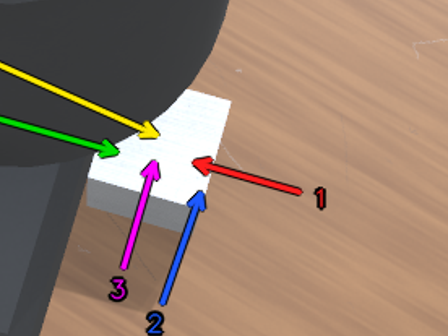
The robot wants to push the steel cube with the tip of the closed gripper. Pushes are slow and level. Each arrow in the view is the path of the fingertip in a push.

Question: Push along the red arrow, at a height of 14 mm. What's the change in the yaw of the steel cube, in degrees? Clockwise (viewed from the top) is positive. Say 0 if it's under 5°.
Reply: 0
